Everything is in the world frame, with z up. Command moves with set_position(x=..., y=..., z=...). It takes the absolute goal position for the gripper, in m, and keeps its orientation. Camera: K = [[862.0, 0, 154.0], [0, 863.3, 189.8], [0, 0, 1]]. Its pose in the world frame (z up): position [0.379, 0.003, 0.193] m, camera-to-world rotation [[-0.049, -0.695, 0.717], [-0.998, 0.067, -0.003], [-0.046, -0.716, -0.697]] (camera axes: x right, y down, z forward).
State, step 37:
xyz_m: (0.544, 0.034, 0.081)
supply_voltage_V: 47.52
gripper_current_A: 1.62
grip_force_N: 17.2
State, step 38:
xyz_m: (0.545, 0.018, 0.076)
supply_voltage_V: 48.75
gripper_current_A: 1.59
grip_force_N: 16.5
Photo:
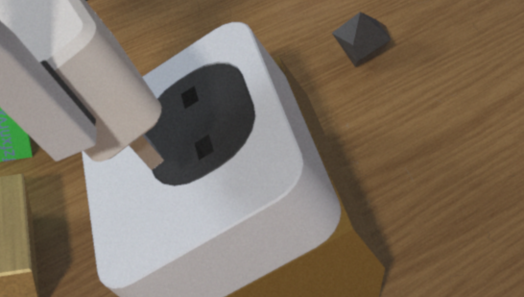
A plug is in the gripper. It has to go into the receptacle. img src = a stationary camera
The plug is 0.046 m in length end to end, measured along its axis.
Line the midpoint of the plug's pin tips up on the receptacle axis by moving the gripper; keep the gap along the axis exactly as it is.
set_position(x=0.560, y=0.011, z=0.081)

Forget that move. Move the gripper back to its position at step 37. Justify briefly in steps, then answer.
Now at (0.545, 0.018, 0.076)
Move by (-0.001, 0.016, 0.005)
x: 0.545 - 0.001 = 0.544
y: 0.018 + 0.016 = 0.034
z: 0.076 + 0.005 = 0.081
=> set_position(x=0.544, y=0.034, z=0.081)
